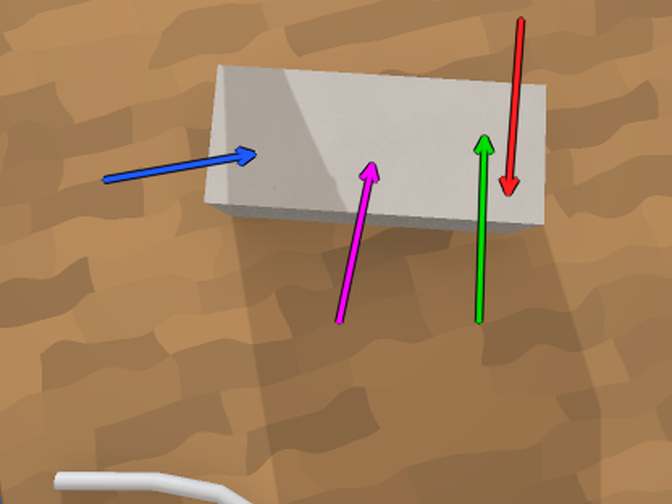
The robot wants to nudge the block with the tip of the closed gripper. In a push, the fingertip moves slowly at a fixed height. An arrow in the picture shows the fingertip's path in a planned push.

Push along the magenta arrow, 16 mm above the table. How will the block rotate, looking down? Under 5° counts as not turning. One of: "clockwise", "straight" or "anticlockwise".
straight
